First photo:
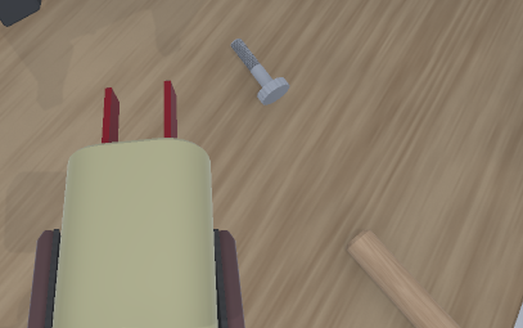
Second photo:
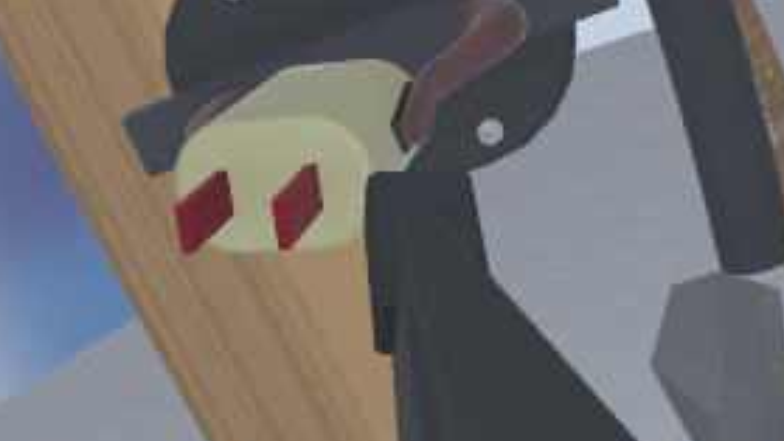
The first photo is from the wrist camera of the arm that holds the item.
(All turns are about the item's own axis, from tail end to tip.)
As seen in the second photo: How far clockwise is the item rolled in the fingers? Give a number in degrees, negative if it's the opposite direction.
14
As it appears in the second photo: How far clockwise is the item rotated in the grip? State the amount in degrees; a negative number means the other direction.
14
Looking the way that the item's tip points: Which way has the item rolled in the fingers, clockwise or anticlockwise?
anticlockwise
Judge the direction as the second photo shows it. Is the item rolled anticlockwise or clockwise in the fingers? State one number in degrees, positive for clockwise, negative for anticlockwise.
14
